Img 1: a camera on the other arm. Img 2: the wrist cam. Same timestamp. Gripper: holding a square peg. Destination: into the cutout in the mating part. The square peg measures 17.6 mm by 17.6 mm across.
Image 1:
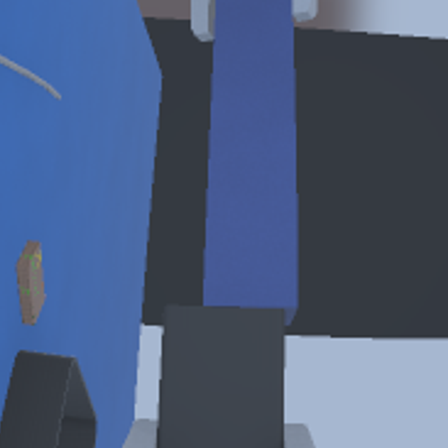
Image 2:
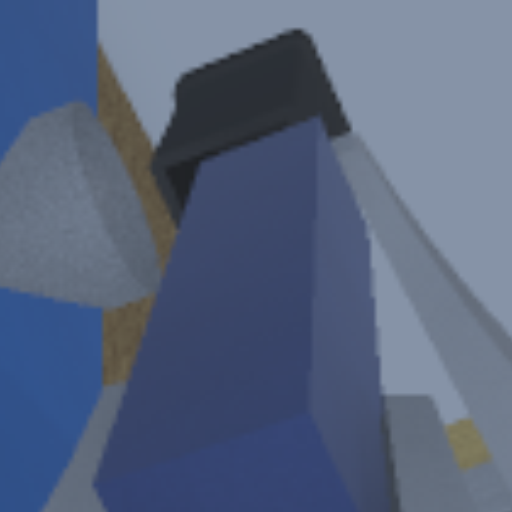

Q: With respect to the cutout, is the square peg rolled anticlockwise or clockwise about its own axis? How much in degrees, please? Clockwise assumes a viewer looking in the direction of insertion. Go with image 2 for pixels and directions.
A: 0°

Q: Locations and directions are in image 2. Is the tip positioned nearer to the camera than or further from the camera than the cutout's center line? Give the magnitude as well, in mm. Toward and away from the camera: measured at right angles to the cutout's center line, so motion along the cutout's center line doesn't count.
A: 2.0 mm nearer

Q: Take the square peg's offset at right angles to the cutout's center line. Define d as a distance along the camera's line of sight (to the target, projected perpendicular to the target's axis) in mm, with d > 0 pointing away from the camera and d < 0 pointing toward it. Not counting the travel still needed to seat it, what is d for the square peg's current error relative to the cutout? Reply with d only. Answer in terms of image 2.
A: -2.0

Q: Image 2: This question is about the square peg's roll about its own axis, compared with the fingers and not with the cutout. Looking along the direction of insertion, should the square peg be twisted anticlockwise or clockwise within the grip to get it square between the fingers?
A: clockwise

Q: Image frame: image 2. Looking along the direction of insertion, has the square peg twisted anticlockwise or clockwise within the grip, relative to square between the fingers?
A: anticlockwise

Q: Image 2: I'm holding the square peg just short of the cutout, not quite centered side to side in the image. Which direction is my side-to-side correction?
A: Leftward.

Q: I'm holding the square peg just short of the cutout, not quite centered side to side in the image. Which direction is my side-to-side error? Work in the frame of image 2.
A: Rightward.

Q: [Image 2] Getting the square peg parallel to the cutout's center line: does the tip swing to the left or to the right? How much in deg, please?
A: 0°
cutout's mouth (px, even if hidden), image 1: (223, 319)
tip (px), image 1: (248, 316)
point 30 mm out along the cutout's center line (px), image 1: (228, 180)
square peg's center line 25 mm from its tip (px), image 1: (250, 199)
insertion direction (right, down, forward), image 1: [-0.03, 0.85, -0.52]
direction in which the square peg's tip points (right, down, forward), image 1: [-0.03, 0.85, -0.52]
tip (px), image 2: (284, 195)
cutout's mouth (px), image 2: (251, 203)
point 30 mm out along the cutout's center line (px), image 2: (238, 274)
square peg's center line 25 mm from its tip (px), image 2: (278, 253)
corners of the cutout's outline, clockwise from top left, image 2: (164, 168), (286, 120), (338, 236), (216, 283)
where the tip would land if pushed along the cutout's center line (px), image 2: (284, 194)
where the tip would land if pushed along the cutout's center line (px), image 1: (248, 319)
